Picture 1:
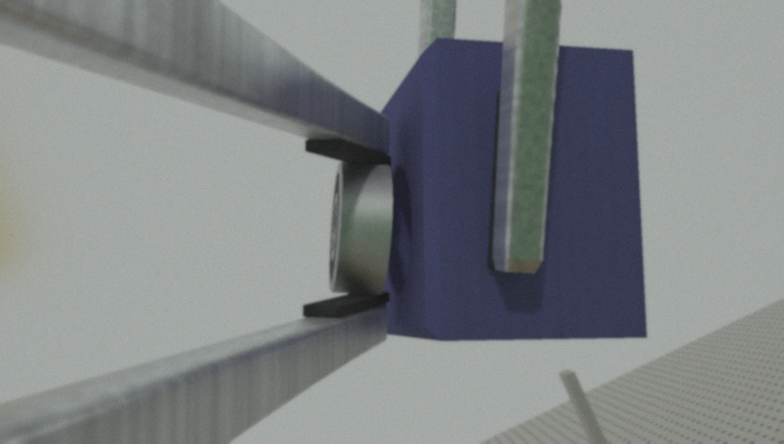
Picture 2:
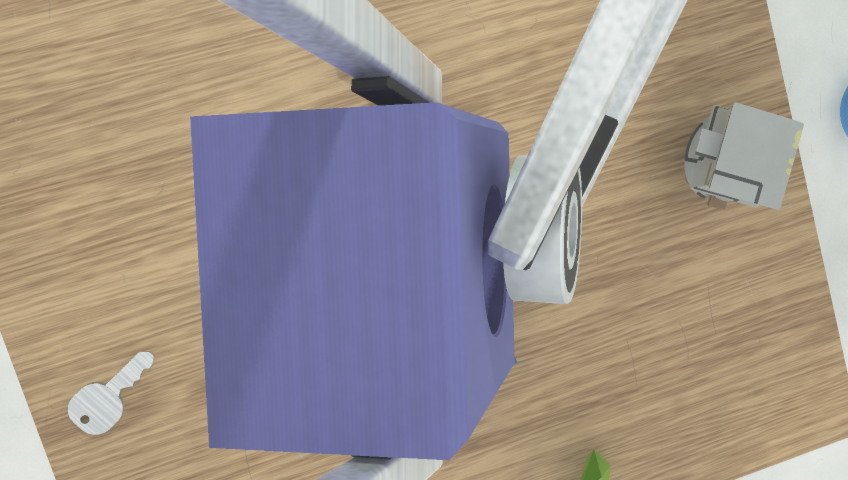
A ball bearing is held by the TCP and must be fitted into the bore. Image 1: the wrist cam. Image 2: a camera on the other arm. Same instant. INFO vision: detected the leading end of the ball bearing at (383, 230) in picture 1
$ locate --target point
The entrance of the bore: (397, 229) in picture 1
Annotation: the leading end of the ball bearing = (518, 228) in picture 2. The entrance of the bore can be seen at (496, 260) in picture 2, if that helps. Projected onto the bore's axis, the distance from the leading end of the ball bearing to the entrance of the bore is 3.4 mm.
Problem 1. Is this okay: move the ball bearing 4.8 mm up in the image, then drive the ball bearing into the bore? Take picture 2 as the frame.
Not yet. That move goes the wrong way. Swing the ball bearing's tail end 4 deg up in the image and 3 deg farther from the camera, pivoting on its leading end. Shift the ball bearing 4.8 mm down in the image. Then slide it straight in.
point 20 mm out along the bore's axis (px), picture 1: (281, 228)
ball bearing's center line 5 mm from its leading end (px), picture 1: (353, 228)
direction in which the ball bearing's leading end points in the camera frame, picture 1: [0.99, 0.07, 0.13]
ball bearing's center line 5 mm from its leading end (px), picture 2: (551, 229)
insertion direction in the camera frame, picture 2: [-0.97, 0.01, 0.25]
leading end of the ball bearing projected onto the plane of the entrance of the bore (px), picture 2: (495, 228)
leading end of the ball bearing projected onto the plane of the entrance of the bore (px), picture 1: (402, 230)
